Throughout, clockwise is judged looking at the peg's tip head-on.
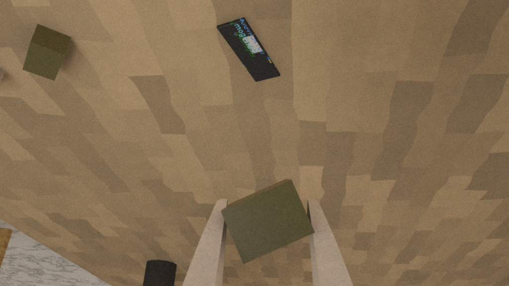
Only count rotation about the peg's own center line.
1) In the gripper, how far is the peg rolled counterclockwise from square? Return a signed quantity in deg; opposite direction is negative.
-24
